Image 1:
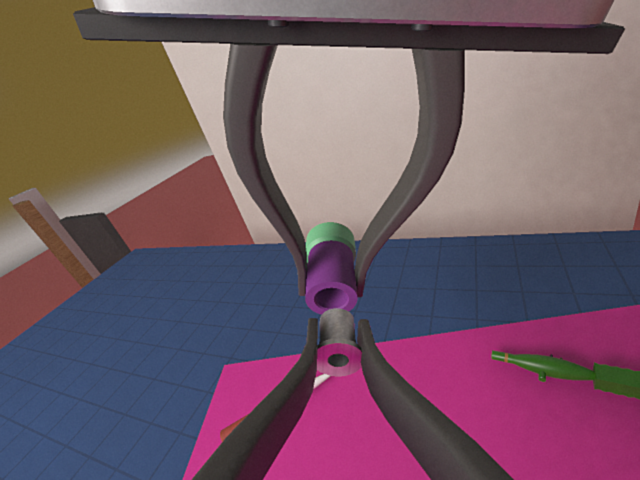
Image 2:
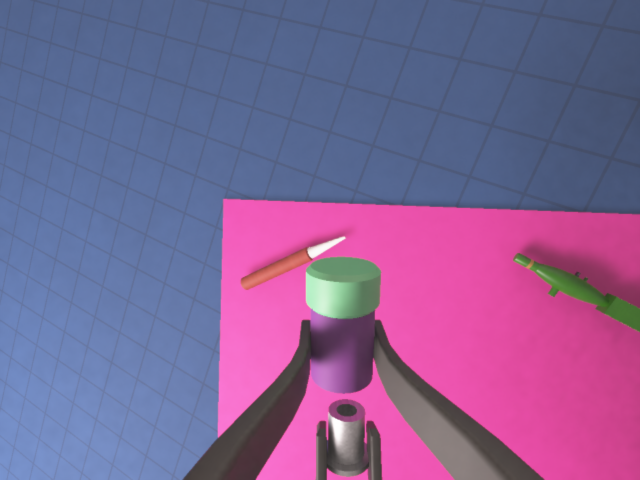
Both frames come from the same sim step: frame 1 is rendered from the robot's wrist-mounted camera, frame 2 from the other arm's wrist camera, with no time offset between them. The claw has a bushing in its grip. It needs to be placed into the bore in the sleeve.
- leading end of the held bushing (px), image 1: (336, 320)

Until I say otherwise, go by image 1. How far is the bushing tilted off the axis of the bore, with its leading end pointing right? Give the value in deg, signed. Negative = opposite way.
0

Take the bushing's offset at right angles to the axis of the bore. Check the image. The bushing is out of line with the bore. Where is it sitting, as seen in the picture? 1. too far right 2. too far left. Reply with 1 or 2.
1
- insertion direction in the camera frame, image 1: [0.01, -0.63, 0.77]
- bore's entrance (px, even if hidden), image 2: (341, 372)
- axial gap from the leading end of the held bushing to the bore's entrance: 13.3 mm
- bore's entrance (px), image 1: (331, 299)
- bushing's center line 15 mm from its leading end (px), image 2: (346, 447)

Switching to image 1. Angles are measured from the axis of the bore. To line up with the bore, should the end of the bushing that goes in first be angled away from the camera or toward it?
toward

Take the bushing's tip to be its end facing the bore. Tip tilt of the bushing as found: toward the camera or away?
As found, the tip is tilted 7° away from the camera.
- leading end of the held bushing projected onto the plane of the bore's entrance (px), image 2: (347, 378)
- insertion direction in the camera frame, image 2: [0.00, -0.98, -0.21]
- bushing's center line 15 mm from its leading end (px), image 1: (337, 352)
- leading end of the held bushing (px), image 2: (346, 410)
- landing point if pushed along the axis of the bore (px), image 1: (336, 295)

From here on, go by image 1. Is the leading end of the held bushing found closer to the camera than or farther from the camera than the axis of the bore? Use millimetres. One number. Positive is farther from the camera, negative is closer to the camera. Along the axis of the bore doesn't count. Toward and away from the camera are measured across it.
-2.9
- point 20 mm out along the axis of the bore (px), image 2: (340, 419)
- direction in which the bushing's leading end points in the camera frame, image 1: [0.02, -0.54, 0.84]
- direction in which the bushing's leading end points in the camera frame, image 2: [0.01, -1.00, -0.10]

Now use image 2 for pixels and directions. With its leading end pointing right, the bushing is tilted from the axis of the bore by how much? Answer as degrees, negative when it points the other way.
0

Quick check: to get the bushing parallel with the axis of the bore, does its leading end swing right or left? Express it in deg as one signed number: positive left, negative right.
0

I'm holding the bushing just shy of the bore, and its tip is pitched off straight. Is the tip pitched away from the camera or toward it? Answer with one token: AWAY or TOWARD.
AWAY
